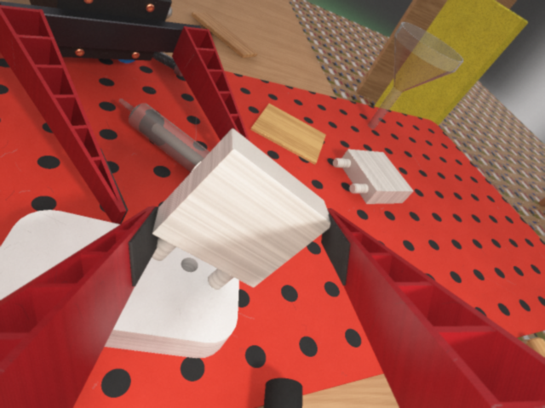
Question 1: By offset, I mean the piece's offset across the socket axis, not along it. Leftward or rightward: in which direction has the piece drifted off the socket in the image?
Rightward

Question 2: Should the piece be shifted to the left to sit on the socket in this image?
Yes

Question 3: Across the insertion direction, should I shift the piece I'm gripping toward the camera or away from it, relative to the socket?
I should shift it away from the camera.

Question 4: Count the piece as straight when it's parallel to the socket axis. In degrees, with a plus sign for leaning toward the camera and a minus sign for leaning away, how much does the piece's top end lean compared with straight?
-12.5°

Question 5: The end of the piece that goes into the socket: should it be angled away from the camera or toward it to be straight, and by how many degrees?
Away from the camera, 12.5°

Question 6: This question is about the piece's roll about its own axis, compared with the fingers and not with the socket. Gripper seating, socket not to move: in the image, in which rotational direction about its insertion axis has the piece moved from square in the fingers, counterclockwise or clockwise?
Counterclockwise

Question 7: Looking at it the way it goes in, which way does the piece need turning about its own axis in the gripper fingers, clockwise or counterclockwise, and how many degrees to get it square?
3.7° clockwise

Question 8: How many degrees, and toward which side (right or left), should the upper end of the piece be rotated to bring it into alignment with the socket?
20.0° to the left

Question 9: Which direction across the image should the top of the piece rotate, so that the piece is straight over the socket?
Left
